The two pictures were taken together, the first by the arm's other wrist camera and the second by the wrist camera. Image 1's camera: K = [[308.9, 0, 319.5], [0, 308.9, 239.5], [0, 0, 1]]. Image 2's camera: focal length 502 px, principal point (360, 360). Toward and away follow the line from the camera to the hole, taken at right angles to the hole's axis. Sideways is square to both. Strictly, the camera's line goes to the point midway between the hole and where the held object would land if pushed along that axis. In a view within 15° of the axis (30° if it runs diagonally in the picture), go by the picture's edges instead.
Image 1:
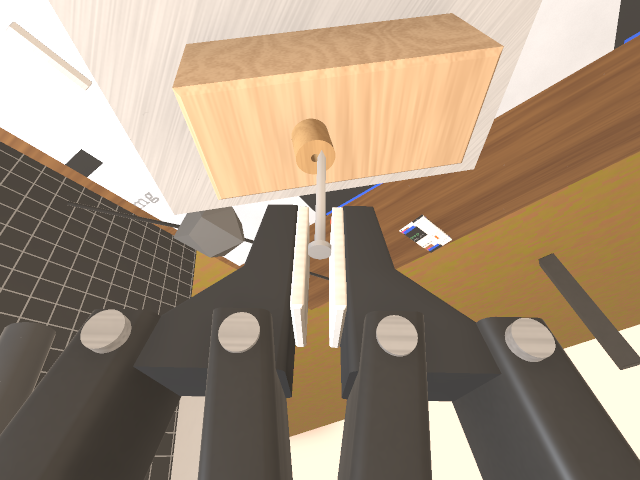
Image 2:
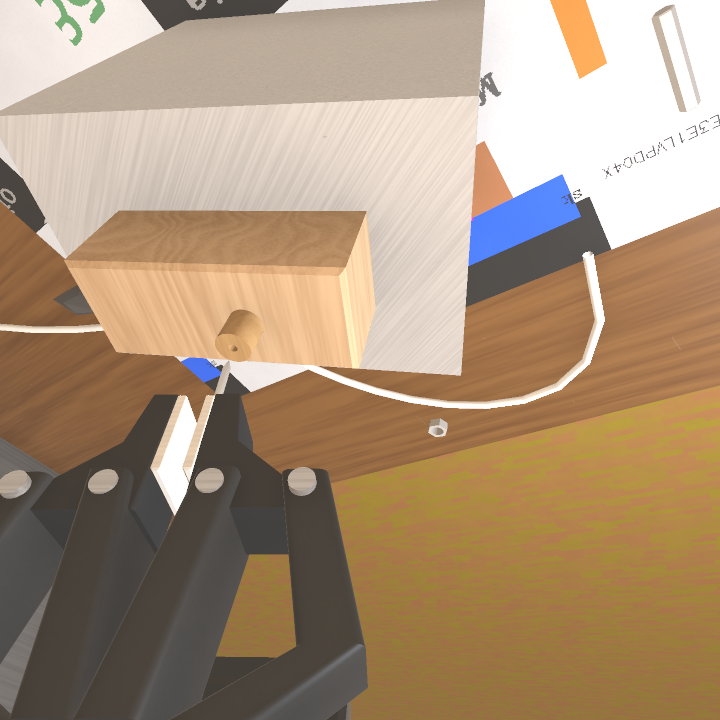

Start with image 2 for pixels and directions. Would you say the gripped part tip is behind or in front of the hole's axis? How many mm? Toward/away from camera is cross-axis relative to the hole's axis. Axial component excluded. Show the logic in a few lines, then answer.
Image 2: tip at (229, 360), hole at (233, 348)
Image 1: tip at (321, 150), hole at (315, 158)
Let g be the gap along the axis, d the offset away from image 2's camera, and s the offset to the right in image 2
s ≈ 0.6 mm
In image 2 it looks 3.2 mm out along the axis: 0.76 g + 0.65 d = 3.2
In image 1 it looks -1.1 mm out along the axis: 0.58 g - 0.58 d - 0.57 s = -1.1
Solving: g = 1.7 mm, d = 3.0 mm
Answer: 3.0 mm behind
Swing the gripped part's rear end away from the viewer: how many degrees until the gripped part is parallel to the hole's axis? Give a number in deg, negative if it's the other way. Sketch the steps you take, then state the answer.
Tip at (229, 360)
10 mm back along its center line: (220, 389)
If it were straight, that would be at (213, 390)
The difference has a component of 3.3 px toward the viewer
At about 2.56 px/mm, that's 3.3 / 2.56 = 1.3 mm
Its rear end leans asin(1.3 / 10) = 7° that way, so its tip points away from the viewer
Answer: 7
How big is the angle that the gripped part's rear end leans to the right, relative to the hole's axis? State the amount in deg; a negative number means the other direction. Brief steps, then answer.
Tip at (229, 360)
10 mm back along its center line: (220, 389)
If it were straight, that would be at (213, 390)
The difference has a component of 5.9 px to the right
At about 4.41 px/mm, that's 5.9 / 4.41 = 1.3 mm
Its rear end leans asin(1.3 / 10) = 7° that way, so its tip points to the left
Answer: 7
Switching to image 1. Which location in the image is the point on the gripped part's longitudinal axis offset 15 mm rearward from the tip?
(320, 198)
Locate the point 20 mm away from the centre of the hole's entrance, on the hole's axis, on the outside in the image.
(332, 219)
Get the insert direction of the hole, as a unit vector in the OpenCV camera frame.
[-0.17, -0.75, 0.64]
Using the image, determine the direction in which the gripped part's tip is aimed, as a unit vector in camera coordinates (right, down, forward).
[0.02, -0.79, 0.62]
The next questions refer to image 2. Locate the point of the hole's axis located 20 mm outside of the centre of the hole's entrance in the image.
(199, 409)
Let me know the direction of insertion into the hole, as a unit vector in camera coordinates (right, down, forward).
[0.19, -0.68, 0.70]
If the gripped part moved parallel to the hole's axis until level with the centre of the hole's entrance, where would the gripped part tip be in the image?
(231, 356)
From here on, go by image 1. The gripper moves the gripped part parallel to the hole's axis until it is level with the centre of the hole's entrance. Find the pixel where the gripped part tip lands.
(320, 146)
